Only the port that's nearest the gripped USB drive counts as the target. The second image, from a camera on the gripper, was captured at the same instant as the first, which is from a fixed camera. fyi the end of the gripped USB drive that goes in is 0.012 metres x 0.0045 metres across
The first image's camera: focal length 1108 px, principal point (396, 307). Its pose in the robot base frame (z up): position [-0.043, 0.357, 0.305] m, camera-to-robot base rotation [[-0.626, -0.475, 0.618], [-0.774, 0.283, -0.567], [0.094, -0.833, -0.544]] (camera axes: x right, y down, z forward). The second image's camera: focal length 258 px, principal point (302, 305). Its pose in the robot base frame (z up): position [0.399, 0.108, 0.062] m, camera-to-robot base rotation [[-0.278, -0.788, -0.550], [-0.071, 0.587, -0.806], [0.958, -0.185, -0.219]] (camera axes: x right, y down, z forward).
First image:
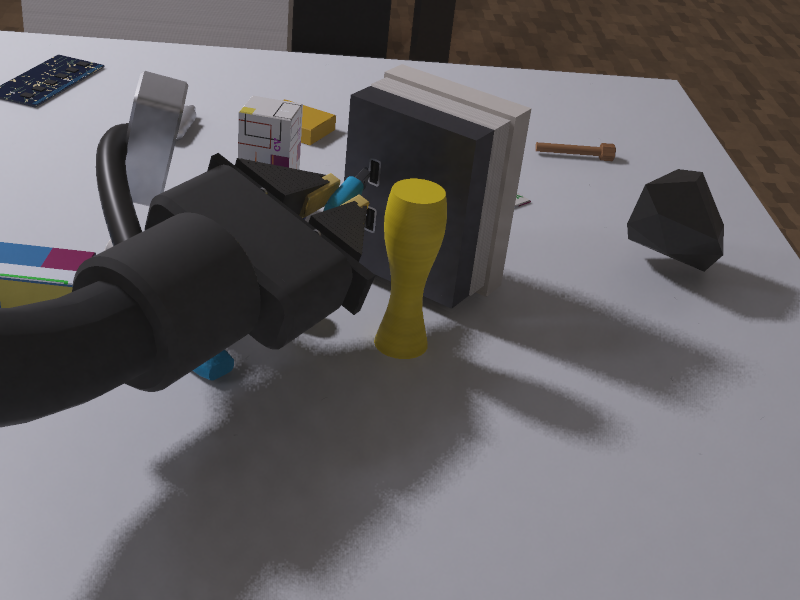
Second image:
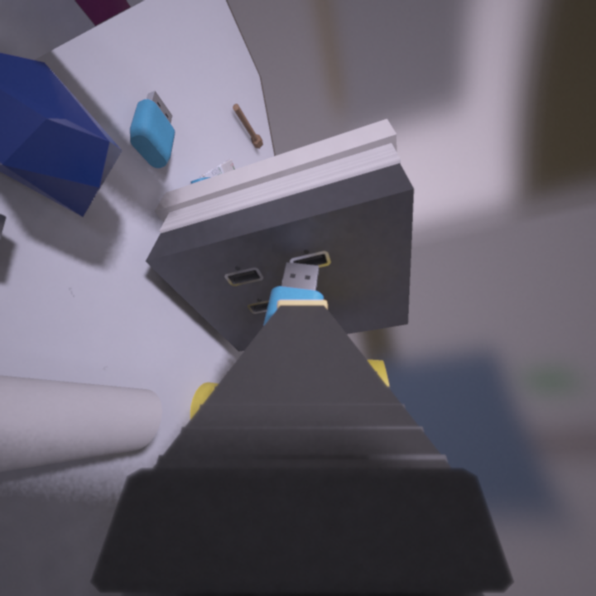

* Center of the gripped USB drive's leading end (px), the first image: (364, 177)
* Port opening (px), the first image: (374, 172)
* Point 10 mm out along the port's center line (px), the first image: (363, 178)
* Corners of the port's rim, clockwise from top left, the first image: (371, 159), (379, 162), (377, 184), (369, 181)
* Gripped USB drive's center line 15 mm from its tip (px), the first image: (350, 193)
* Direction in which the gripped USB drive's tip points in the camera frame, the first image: [0.46, -0.61, 0.65]
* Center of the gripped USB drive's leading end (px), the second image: (302, 267)
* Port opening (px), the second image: (310, 261)
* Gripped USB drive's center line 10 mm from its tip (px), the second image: (298, 290)
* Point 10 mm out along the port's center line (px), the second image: (311, 280)
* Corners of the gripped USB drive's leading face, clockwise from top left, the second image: (286, 261), (318, 265), (318, 272), (286, 269)
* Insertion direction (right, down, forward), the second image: [-0.01, -0.79, 0.62]
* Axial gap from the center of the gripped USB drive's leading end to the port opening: 0.48 cm
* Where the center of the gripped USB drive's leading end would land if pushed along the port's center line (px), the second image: (302, 258)
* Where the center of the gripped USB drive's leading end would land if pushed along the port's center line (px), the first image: (370, 174)

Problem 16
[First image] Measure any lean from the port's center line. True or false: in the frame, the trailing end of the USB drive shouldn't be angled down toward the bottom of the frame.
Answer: True

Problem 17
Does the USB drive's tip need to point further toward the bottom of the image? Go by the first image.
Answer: Yes

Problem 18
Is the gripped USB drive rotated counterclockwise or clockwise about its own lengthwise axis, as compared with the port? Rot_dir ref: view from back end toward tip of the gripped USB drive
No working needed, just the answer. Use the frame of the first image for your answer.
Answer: Clockwise

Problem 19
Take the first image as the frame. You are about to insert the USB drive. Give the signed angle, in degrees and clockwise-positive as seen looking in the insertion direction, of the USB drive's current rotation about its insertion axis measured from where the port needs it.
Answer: +17°

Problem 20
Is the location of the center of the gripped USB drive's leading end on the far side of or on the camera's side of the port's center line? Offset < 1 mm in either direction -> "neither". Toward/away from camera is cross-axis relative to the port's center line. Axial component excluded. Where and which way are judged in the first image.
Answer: Far side

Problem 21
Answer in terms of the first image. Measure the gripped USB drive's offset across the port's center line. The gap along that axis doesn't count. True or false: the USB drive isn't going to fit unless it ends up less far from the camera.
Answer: True

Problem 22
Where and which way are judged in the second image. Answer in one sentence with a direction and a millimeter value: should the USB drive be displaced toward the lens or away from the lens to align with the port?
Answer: It should be displaced 1.8 mm away from the lens.

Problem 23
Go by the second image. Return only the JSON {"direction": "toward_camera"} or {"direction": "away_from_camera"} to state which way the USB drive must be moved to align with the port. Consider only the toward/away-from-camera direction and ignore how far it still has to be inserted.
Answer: {"direction": "away_from_camera"}

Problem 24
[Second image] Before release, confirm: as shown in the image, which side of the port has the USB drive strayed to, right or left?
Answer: Left

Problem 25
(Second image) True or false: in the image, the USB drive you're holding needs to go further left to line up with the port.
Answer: False
